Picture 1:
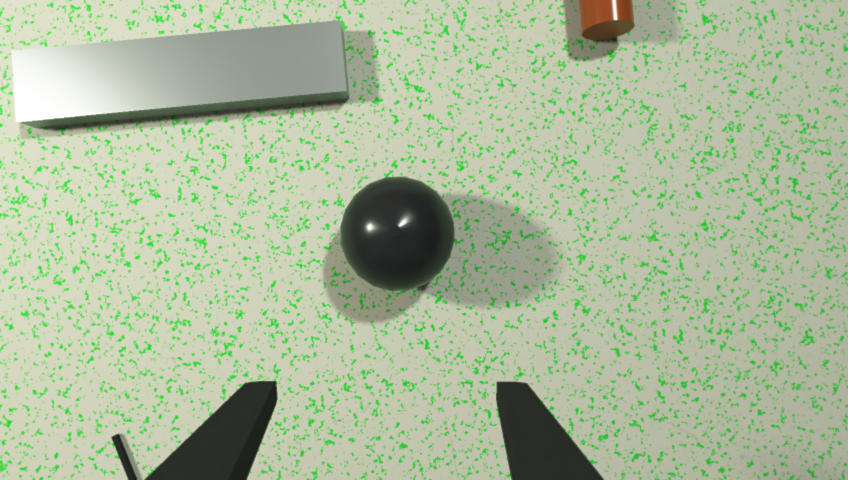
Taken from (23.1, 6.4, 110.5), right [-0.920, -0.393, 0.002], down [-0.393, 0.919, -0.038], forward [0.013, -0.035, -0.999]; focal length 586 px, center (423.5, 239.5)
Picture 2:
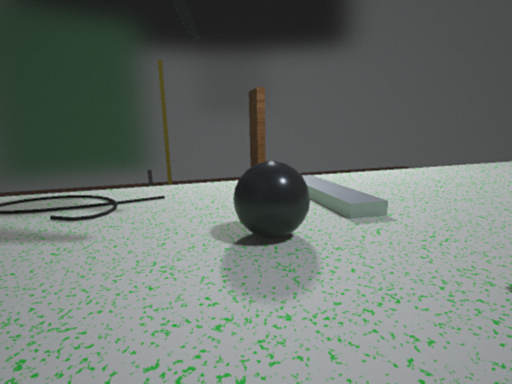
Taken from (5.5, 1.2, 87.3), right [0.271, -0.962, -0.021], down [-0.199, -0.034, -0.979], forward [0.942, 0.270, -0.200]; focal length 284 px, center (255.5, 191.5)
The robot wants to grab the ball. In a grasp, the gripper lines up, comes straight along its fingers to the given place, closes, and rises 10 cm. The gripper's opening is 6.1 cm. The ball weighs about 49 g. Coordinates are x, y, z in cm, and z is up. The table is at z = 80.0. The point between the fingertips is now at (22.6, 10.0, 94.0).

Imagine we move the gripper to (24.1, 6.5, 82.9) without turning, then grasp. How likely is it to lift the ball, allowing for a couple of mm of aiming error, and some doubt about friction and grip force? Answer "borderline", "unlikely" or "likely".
likely

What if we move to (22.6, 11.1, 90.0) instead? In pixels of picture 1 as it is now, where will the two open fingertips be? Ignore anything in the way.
(293, 392) and (470, 392)

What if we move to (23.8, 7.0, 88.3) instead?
(318, 268) and (479, 269)

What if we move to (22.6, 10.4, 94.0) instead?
(270, 404) and (490, 404)

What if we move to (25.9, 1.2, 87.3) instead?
(332, 114) and (485, 114)

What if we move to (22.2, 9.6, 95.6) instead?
(284, 393) and (527, 393)

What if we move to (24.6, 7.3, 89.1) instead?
(289, 269) and (457, 269)
